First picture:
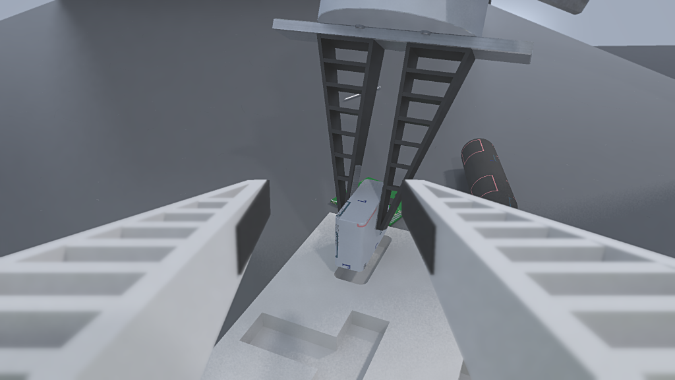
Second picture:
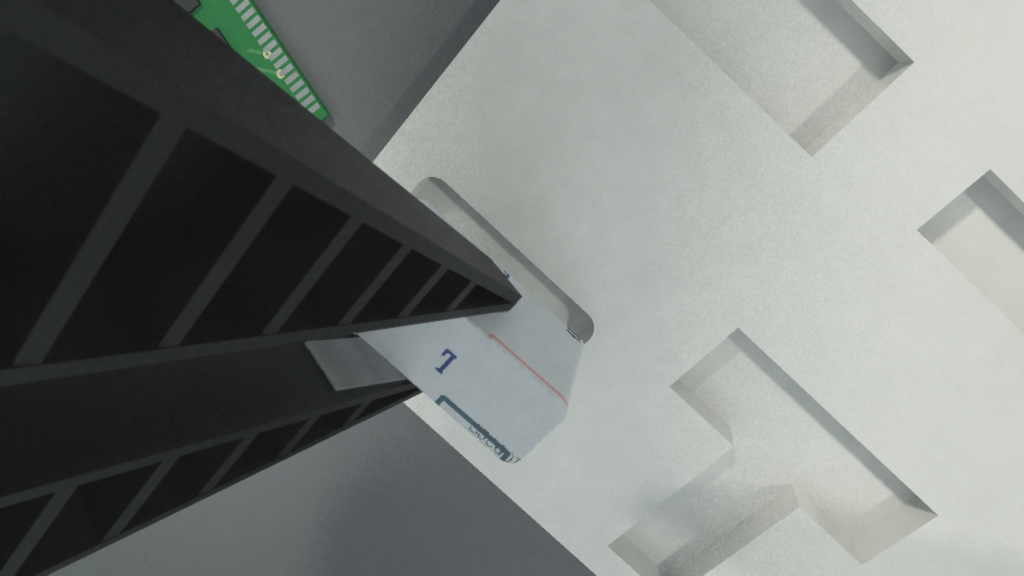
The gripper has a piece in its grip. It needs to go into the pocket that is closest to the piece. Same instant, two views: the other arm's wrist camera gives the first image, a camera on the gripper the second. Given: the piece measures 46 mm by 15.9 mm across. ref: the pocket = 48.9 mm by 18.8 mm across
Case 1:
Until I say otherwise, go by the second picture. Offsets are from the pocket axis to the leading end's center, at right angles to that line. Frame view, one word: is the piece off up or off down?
down
